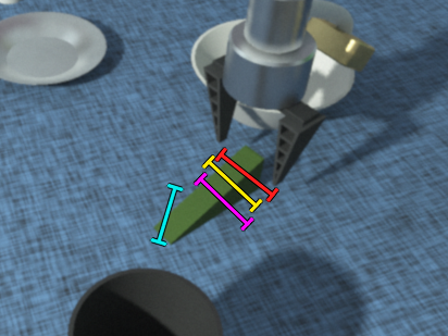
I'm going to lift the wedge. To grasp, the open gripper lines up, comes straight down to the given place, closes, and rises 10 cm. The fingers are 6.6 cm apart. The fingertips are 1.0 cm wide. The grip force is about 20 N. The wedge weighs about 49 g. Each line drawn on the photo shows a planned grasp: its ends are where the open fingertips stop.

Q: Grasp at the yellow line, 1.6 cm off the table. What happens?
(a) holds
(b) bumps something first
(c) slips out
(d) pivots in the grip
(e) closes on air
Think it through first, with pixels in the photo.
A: Open fingertips: (208, 161) and (255, 205)
Way in: clear.
The fingers overlap it by 1.8 cm from their tips.
Width at the pads: 2.4 cm
Once gripped, the pads press on it head-on.
Weight: about 49 g
Center of mass: (221, 190), 1.2 cm horizontally from the middle of where it's gripped
The pads can hold that.
Answer: a
